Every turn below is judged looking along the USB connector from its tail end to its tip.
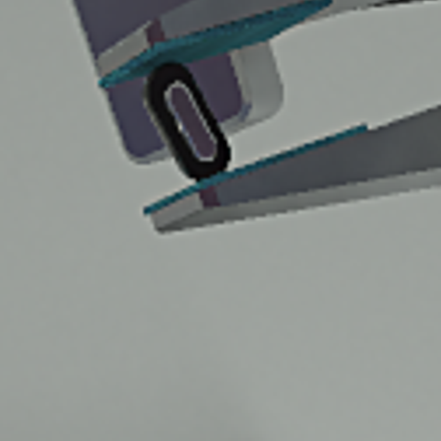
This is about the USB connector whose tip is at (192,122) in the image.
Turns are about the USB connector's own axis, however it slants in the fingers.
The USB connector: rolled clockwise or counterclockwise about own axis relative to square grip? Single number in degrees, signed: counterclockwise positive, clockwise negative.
-12
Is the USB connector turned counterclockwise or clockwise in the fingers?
clockwise
